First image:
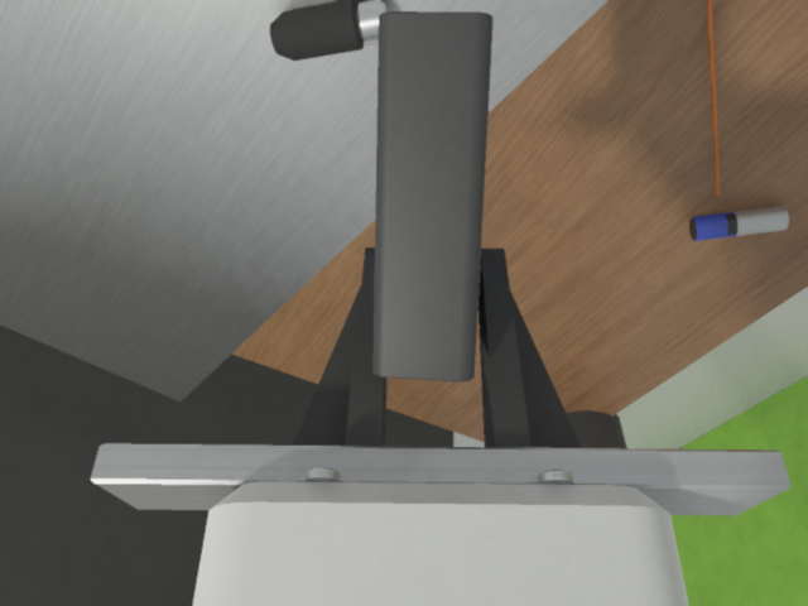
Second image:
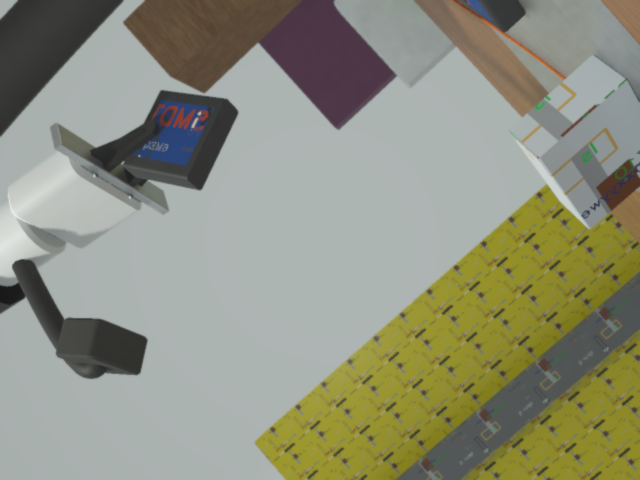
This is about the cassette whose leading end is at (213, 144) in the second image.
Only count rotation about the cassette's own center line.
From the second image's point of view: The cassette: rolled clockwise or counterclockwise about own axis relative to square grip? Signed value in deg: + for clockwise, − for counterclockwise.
5
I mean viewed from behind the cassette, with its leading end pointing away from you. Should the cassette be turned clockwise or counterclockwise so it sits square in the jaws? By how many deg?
Clockwise, 5°
